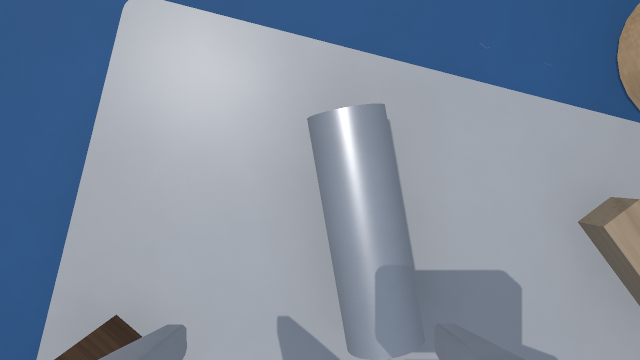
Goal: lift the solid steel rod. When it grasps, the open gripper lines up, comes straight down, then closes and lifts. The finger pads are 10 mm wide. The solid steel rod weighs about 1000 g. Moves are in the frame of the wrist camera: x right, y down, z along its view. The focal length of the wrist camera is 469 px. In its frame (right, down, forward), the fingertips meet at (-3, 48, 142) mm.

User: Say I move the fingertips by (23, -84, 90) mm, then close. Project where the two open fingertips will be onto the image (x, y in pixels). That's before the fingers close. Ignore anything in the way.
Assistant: (284, 106) and (435, 107)

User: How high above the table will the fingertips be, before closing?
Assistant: 13 mm

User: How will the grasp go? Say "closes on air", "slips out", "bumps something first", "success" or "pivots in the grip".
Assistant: slips out

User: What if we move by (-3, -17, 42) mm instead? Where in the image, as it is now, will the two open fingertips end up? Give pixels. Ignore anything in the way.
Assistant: (208, 260) and (400, 259)
